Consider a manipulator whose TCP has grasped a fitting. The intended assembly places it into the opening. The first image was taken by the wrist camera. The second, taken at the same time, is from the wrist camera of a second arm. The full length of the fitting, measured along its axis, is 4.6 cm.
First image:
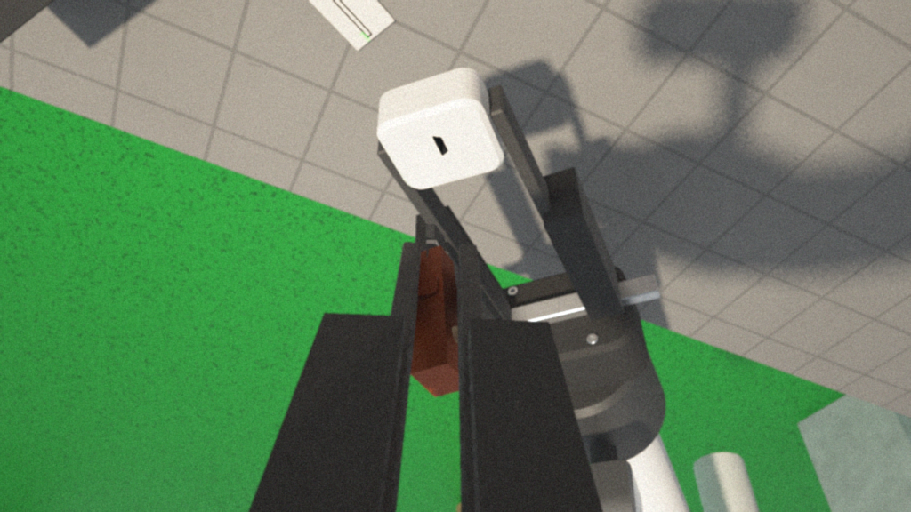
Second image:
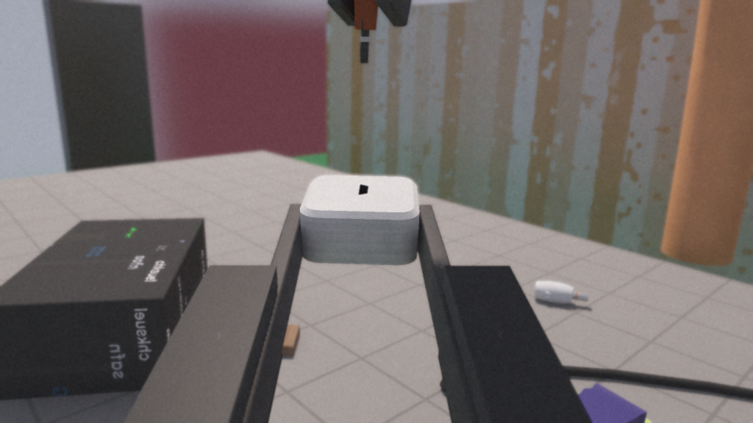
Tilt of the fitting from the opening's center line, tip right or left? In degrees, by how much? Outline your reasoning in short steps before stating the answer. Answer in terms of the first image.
Tip at x=436, y=231
30 mm back along its center line: x=439, y=323
If it were straight, that would be at x=436, y=325
The difference has a component of 2.8 px right
At about 4.09 px/mm, that's 2.8 / 4.09 = 0.7 mm
Its rear end leans asin(0.7 / 30) = 1° that way, so its tip points left
Final answer: 1° left
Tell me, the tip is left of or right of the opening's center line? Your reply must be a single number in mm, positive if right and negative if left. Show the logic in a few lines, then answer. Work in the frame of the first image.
Tip at x=436, y=231, opening at x=441, y=145
Gap along the axis ≈ 37.6 mm
Pushed straight in, it lands at x=436, y=137
Its miss has a component of 4.9 px left
Scale that way ≈ 3.23 px/mm
Offset = 4.9 / 3.23 = 1.5 mm
Final answer: -1.5
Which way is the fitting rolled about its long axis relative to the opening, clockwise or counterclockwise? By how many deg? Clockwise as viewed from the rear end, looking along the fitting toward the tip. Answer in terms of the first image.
5° counterclockwise
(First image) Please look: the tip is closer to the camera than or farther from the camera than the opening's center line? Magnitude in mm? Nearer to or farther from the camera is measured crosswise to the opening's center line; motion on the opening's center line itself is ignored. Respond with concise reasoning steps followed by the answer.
The first image: tip at x=436, y=231, opening at x=441, y=145
The second image: tip at x=363, y=61, opening at x=363, y=189
Let g be the gap along the axis, d the offset away from the first image's camera, and s the offset to the right in the first image
s ≈ -1.5 mm
In the first image it looks 23.2 mm out along the axis: 0.68 g + 0.73 d = 23.2
In the second image it looks 36.2 mm out along the axis: 0.93 g - 0.34 d - 0.15 s = 36.2
Solving: g = 37.5 mm, d = -3.2 mm
Final answer: 3.2 mm closer
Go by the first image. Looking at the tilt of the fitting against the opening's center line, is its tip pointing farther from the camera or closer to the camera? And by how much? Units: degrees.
2° farther
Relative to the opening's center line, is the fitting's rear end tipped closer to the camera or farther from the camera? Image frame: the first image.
closer
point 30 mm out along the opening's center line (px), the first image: x=441, y=218
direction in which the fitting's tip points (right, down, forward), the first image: [-0.04, -0.78, 0.63]
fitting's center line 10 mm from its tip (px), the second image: x=365, y=24
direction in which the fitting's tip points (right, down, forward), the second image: [-0.05, 0.92, 0.39]
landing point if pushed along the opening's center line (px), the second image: x=363, y=185
